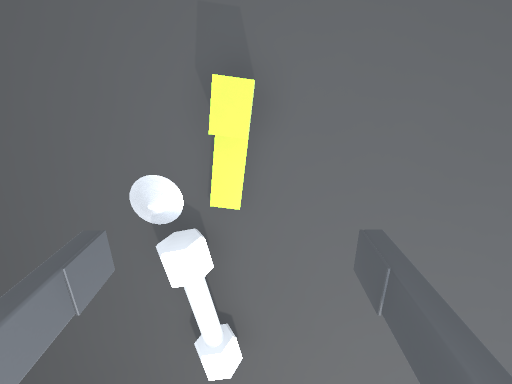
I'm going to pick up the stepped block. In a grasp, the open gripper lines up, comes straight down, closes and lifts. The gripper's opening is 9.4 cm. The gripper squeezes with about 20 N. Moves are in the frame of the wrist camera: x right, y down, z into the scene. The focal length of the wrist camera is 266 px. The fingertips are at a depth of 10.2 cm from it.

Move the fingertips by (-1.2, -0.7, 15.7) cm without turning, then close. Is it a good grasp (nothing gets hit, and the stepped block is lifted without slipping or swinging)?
No.

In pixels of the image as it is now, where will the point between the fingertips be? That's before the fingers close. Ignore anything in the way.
(234, 207)

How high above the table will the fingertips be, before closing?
2.6 cm
